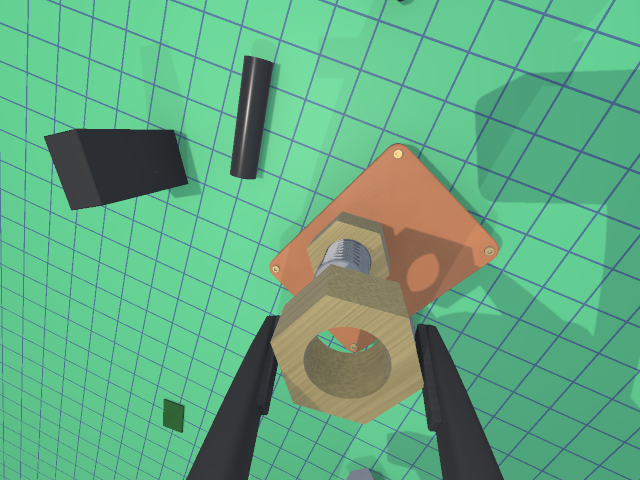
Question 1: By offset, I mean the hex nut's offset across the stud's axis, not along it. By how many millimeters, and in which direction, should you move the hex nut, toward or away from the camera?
4 mm away from the camera
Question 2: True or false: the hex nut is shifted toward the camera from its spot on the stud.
True
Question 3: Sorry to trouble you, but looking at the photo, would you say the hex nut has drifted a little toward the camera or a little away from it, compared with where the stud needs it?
toward
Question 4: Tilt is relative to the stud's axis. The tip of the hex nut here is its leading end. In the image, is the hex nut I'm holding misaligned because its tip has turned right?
No
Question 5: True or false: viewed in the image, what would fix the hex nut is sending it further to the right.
False
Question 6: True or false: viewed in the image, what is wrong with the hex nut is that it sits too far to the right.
True
